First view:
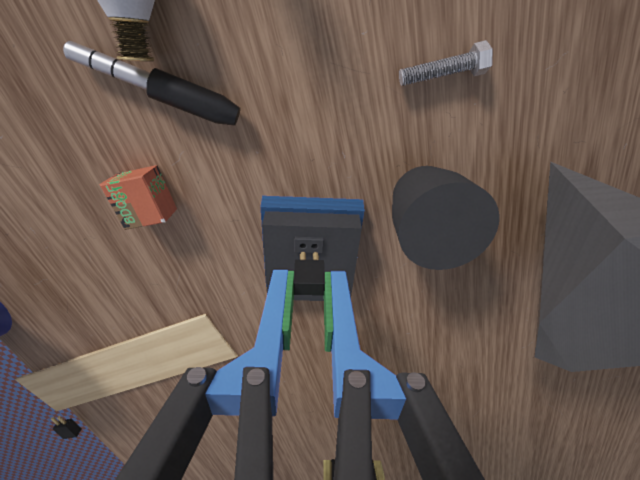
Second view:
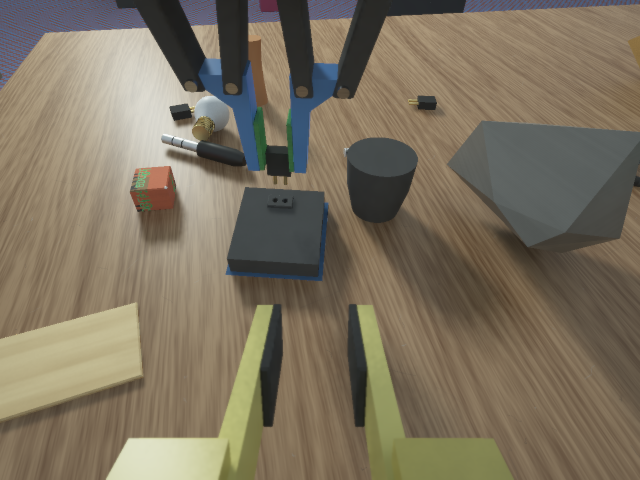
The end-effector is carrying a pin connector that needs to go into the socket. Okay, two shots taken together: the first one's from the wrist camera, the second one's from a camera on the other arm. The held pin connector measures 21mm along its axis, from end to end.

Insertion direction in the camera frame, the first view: [0.01, -0.60, 0.80]
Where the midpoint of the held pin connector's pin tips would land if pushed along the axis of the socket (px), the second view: (281, 195)
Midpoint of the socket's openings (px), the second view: (280, 200)
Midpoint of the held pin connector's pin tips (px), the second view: (280, 183)
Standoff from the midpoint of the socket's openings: 9 mm
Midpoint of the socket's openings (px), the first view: (308, 246)
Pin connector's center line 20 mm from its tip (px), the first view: (309, 288)
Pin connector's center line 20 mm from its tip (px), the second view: (278, 150)
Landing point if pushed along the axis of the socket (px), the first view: (309, 240)
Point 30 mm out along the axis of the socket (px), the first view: (307, 298)
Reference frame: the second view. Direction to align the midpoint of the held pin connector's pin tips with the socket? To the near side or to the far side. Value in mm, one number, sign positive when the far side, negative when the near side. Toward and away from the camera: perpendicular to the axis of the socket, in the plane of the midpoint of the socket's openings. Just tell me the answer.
-3
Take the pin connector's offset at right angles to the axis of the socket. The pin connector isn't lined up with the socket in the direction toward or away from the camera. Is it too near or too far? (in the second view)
Too far
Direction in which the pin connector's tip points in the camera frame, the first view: [-0.01, -0.57, 0.82]
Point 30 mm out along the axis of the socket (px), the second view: (275, 154)
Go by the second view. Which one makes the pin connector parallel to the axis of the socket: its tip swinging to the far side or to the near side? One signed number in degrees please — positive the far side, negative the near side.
+2
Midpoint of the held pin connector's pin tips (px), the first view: (309, 254)
